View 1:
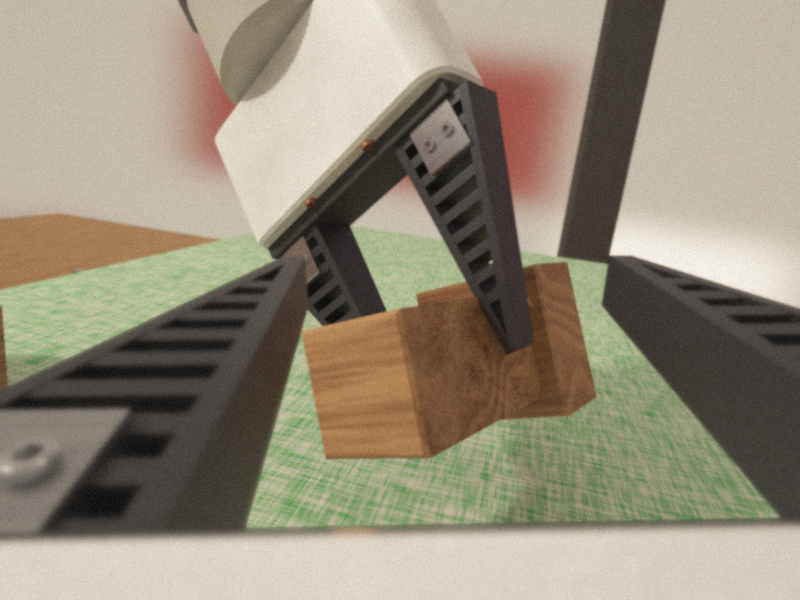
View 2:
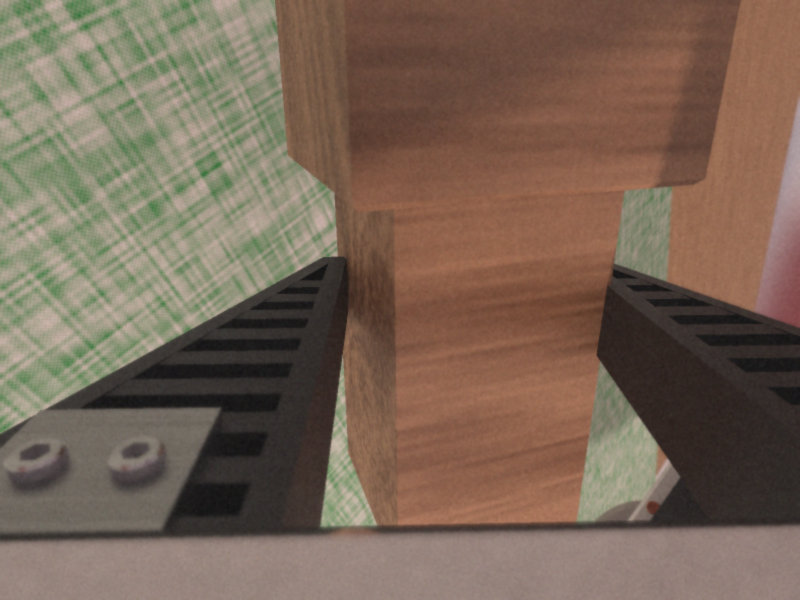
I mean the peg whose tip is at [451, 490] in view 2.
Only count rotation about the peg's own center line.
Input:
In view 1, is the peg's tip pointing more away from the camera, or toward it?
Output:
toward

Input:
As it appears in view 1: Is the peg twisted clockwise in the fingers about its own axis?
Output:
yes

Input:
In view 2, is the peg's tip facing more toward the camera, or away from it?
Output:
away

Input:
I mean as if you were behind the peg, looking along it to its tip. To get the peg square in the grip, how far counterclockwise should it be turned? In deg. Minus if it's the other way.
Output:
-17

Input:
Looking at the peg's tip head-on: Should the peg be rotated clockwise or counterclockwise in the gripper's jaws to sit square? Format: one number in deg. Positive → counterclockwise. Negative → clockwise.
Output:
17

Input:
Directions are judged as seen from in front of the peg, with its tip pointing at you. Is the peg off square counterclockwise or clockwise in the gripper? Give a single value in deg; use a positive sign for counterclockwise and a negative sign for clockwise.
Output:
-17
